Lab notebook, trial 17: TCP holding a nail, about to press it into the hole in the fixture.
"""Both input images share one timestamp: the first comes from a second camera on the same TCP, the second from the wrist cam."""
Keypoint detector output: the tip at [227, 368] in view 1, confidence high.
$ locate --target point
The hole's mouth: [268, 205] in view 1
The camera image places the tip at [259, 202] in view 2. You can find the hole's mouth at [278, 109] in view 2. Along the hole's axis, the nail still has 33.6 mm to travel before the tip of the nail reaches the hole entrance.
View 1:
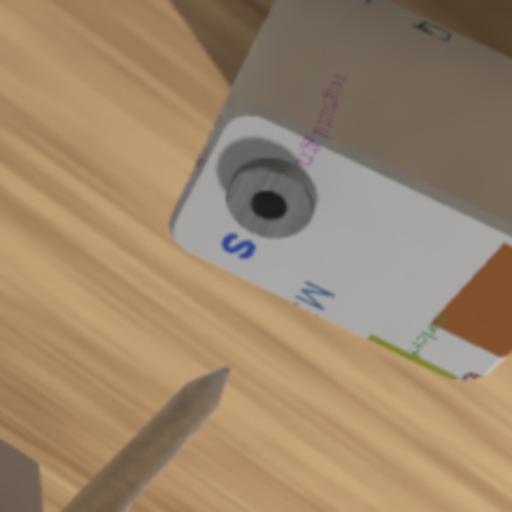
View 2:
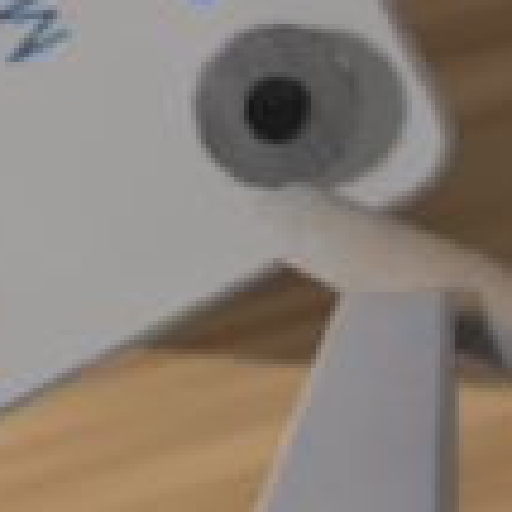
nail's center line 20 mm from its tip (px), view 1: [151, 450]
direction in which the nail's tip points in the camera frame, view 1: [0.57, -0.42, 0.70]
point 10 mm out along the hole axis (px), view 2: [282, 130]
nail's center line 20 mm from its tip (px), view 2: [376, 259]
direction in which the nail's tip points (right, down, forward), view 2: [-0.48, -0.02, 0.88]
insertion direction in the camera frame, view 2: [-0.18, -0.06, 0.98]
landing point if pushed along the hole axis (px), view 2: [247, 117]
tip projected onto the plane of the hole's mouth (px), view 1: [281, 215]
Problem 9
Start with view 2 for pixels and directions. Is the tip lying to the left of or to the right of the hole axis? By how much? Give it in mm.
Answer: left, 2.5 mm
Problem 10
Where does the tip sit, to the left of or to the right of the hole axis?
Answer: left
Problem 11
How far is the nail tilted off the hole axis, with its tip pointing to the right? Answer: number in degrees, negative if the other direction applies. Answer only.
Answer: -18
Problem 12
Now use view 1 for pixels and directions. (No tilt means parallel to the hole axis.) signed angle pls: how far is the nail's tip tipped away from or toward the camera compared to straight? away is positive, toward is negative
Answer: +10°
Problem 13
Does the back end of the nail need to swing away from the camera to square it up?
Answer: Yes
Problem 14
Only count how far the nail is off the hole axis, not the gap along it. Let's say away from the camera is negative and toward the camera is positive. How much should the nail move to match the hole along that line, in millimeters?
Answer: +1.0 mm
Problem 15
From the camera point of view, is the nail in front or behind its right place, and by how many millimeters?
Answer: Behind, 1.0 mm
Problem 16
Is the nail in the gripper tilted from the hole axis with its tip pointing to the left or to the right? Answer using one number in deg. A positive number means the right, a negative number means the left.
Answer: 15
